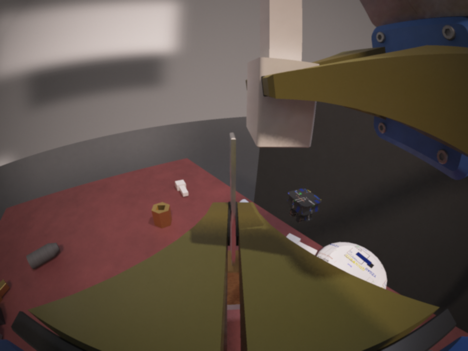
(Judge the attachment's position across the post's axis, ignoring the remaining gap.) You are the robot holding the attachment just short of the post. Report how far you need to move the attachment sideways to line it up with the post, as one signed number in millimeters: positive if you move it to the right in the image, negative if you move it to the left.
-12 mm
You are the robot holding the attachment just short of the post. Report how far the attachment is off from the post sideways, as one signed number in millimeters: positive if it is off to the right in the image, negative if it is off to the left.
+12 mm
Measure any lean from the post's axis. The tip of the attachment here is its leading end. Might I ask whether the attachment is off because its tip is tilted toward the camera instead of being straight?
No
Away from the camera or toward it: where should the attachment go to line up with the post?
Away from it
